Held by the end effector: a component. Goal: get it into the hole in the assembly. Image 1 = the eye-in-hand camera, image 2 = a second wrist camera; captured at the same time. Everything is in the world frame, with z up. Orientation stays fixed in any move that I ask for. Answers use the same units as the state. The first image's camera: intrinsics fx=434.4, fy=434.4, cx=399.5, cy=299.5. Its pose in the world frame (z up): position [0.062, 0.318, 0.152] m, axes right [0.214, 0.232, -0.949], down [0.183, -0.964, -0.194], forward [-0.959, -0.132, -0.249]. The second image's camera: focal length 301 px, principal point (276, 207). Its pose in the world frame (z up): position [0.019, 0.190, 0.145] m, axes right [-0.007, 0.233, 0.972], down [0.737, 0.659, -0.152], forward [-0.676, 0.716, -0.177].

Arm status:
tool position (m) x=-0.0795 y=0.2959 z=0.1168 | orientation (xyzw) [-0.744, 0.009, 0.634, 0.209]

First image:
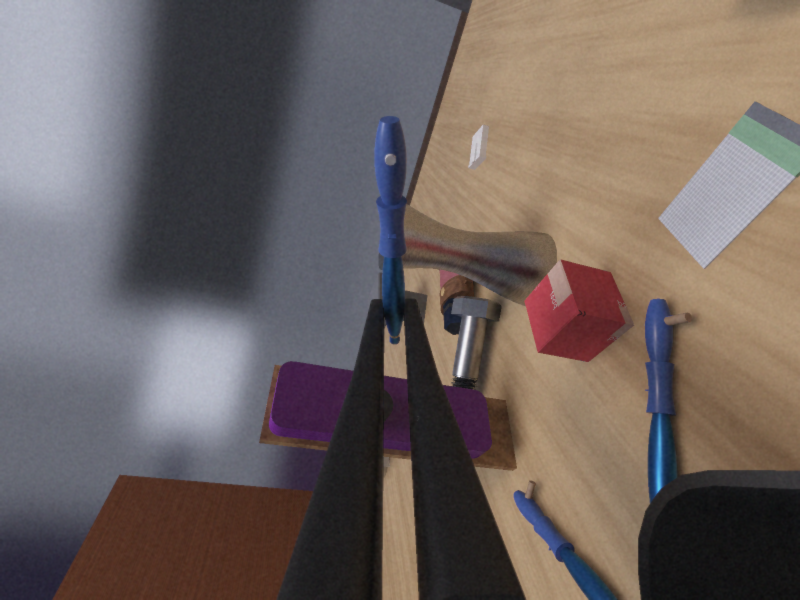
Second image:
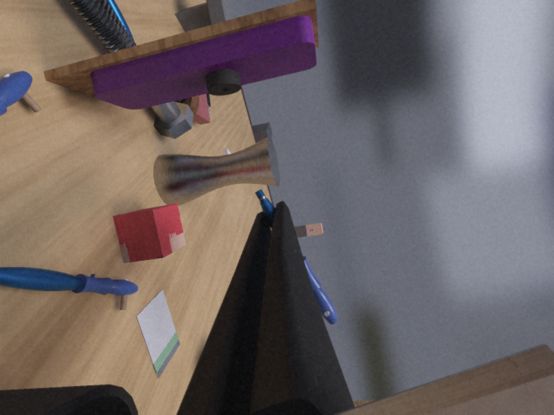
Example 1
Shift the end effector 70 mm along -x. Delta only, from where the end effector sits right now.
x=-0.0700 y=0.0000 z=0.0000
